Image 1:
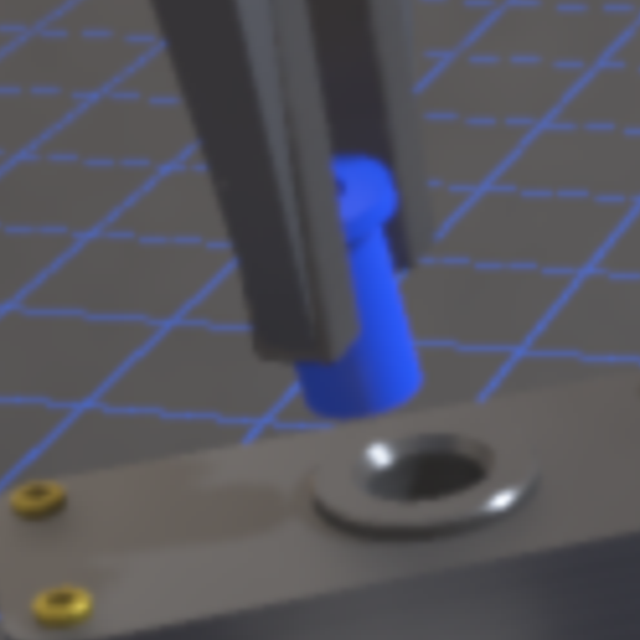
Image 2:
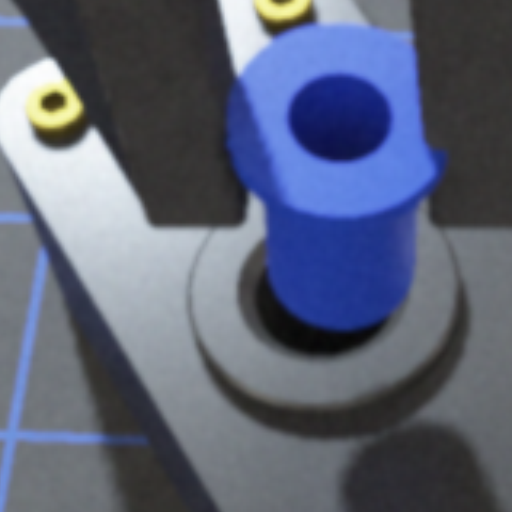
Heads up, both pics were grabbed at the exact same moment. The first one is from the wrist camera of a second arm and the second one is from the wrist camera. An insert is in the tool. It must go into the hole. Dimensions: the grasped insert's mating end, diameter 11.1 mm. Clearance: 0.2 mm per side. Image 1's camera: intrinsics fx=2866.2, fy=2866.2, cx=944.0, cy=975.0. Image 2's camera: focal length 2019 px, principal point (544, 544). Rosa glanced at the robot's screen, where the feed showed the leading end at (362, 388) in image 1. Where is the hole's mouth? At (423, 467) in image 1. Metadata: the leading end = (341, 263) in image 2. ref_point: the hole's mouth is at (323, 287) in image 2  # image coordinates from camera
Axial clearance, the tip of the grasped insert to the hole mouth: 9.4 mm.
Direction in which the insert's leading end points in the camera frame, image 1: [0.11, 0.74, 0.67]
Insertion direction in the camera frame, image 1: [0.03, 0.79, 0.61]
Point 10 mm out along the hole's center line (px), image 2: (310, 217)
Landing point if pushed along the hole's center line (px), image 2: (352, 327)
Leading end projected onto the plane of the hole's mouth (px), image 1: (378, 476)

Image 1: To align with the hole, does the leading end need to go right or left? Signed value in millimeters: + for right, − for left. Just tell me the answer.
4

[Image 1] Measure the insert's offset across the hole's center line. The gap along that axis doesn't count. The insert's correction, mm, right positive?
4 mm

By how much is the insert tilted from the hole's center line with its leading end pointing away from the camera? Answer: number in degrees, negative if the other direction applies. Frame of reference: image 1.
3

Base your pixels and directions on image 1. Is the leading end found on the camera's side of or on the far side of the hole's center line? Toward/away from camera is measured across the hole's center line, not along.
Camera's side
